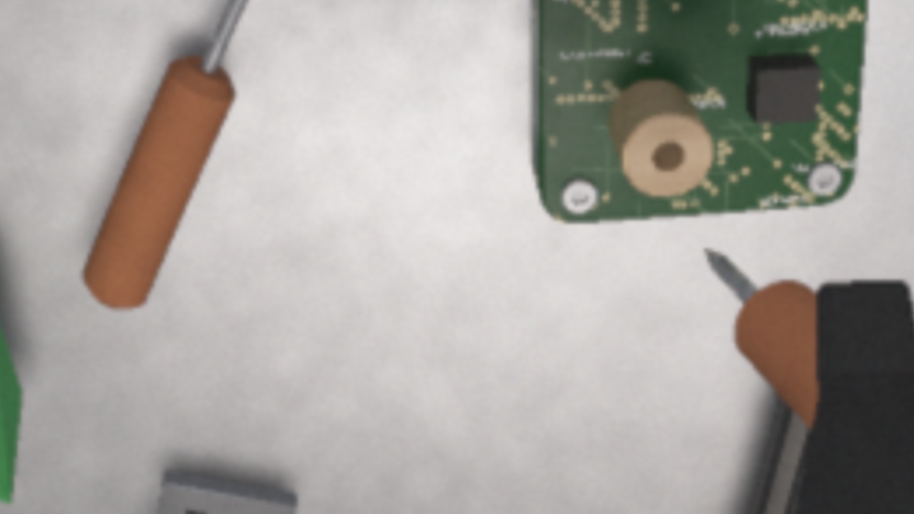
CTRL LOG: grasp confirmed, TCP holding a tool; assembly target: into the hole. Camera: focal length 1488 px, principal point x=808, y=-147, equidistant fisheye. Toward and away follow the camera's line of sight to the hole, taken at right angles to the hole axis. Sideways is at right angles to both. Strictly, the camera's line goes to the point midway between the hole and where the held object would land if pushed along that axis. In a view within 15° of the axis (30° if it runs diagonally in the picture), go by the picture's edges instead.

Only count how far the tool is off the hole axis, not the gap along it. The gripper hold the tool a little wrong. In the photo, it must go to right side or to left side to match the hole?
Right side
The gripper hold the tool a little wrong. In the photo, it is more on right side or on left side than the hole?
Left side
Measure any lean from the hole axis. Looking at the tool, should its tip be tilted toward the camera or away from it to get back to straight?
away
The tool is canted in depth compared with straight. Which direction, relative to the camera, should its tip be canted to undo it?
Away from the camera
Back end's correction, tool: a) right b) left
b
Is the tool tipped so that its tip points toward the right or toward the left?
Its tip points toward the left.
